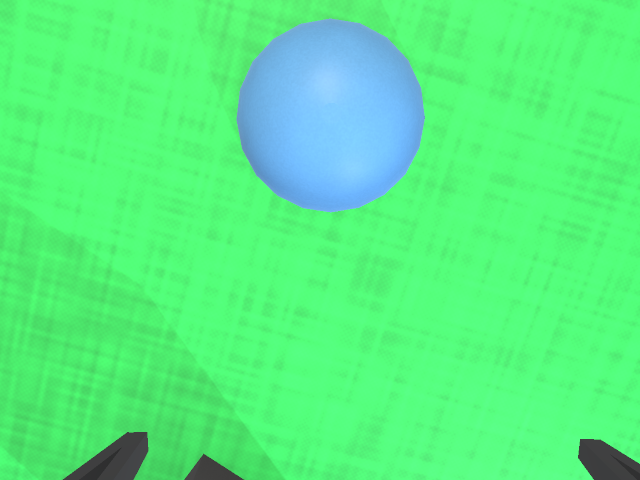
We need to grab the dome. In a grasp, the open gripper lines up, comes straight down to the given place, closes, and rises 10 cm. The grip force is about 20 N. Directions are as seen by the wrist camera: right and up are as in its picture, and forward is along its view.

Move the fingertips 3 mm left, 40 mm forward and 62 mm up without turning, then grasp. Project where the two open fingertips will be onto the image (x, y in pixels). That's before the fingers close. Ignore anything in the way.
[180, 197] and [504, 201]

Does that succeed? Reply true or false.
false

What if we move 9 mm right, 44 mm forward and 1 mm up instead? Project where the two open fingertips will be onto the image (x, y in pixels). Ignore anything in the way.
[222, 384] and [538, 389]

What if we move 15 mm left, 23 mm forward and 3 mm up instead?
[120, 400] and [483, 406]

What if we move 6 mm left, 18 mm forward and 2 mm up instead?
[149, 409] and [524, 415]

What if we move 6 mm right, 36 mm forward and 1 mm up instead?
[207, 393] and [539, 398]

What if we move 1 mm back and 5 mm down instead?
[147, 463] and [580, 470]
